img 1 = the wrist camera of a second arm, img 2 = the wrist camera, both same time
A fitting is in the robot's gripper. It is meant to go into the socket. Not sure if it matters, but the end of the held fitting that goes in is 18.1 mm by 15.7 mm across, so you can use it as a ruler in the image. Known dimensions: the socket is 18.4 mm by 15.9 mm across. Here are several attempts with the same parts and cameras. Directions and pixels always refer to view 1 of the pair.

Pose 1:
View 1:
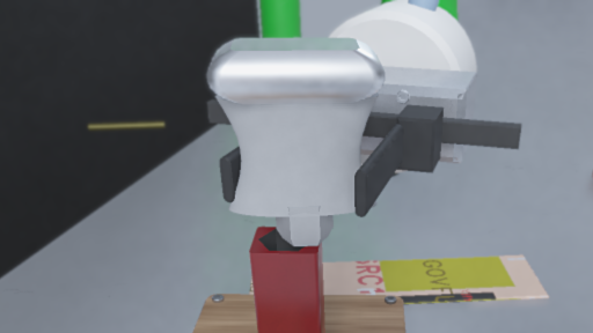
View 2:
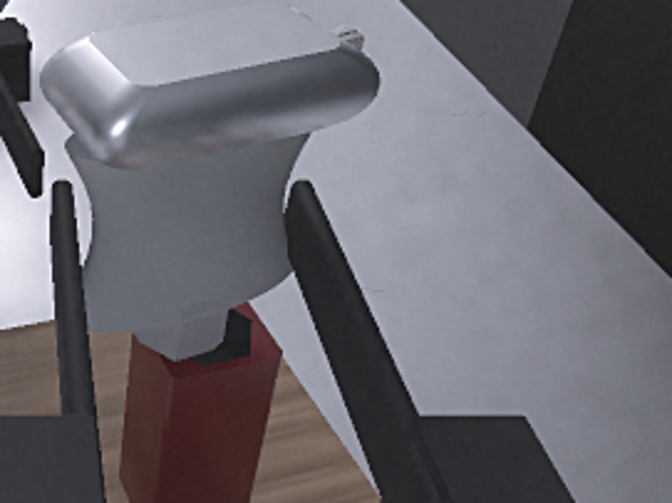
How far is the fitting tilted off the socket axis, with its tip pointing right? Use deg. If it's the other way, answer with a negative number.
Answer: 0.0
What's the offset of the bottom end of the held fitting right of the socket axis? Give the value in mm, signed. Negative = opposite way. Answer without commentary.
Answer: 6
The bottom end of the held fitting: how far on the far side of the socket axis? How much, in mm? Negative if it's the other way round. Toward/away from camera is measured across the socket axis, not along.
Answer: -1

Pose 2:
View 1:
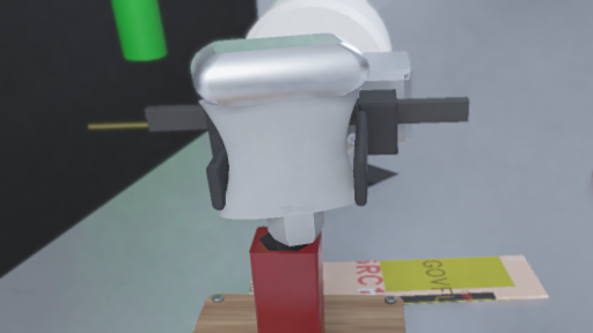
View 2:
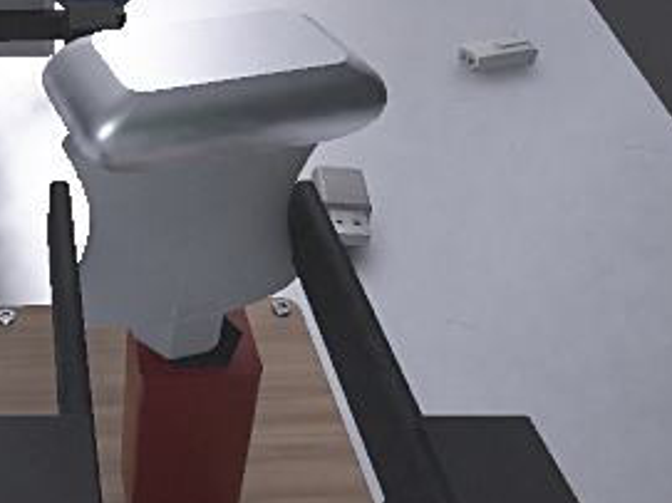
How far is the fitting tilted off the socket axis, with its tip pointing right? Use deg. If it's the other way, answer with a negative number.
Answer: 2.5
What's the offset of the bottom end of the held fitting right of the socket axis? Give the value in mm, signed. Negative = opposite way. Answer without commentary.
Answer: 4
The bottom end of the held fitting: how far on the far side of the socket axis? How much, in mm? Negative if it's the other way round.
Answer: -1

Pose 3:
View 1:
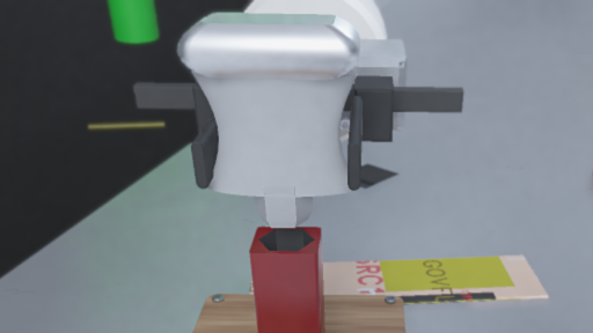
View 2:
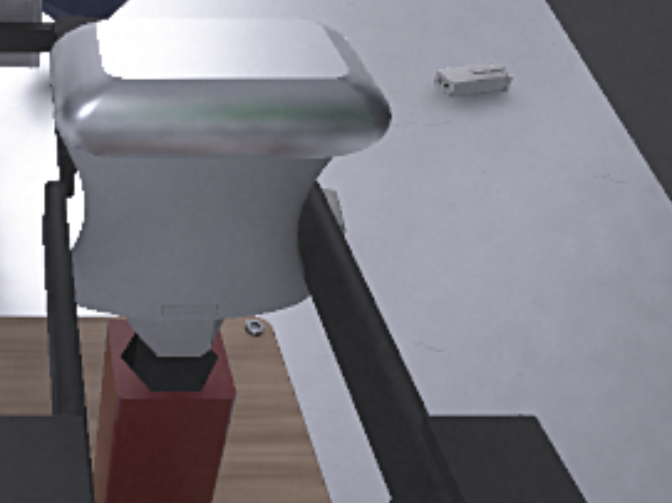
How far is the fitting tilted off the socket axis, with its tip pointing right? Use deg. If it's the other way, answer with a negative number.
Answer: 0.0
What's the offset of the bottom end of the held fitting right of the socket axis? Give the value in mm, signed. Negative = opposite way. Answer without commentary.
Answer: 0
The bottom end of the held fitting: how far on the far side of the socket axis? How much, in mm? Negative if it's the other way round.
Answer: 0

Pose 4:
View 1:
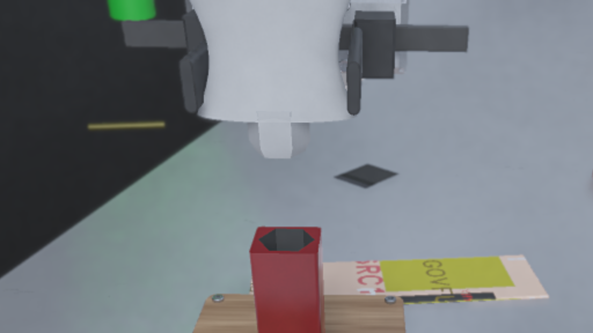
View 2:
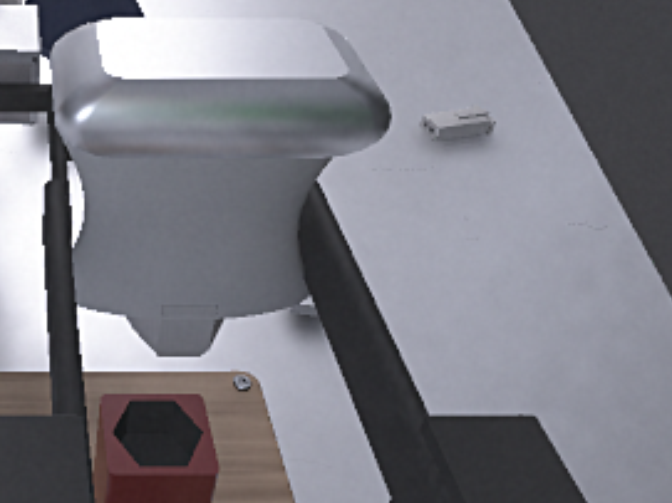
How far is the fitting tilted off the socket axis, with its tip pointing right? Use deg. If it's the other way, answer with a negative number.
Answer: 0.0
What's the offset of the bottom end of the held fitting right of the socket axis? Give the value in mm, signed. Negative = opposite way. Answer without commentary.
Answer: 0
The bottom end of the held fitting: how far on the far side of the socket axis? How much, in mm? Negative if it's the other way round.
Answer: 0

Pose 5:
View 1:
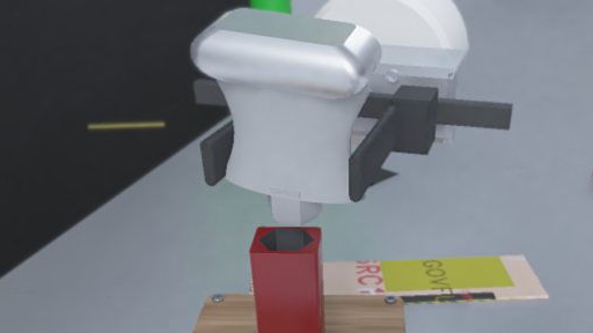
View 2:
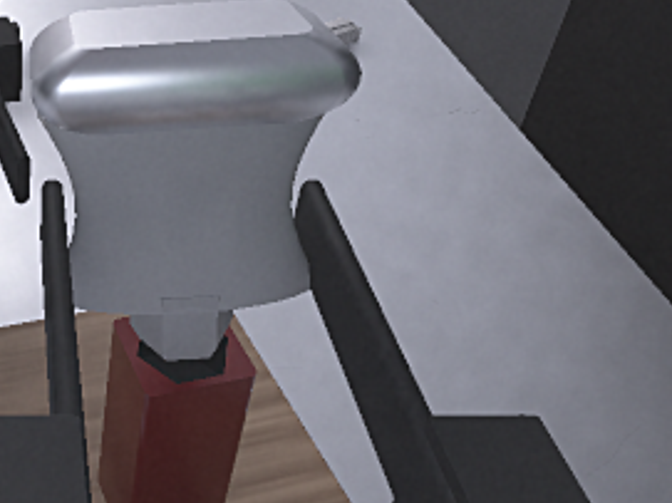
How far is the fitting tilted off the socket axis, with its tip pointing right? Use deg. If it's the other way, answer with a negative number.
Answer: -0.7
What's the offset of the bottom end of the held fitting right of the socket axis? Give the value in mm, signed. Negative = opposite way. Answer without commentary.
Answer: 3
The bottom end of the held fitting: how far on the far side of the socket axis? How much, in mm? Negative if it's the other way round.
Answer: 3

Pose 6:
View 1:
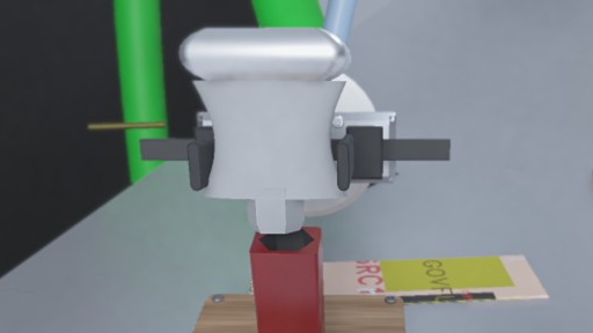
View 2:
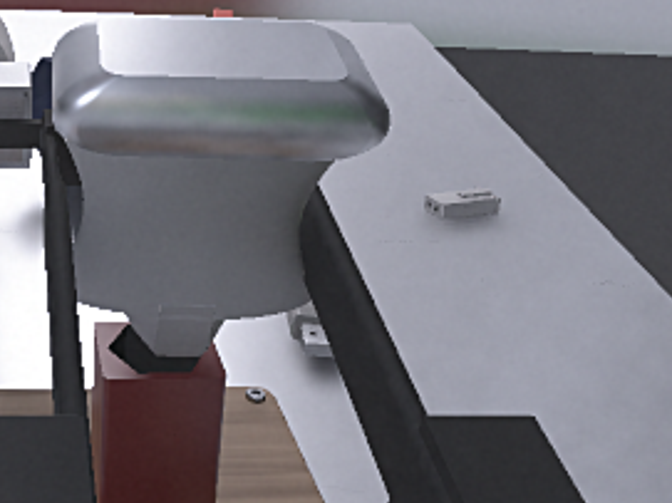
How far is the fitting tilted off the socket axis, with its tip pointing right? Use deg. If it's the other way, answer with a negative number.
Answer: -1.6
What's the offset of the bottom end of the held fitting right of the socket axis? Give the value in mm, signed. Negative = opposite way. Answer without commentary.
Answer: -3
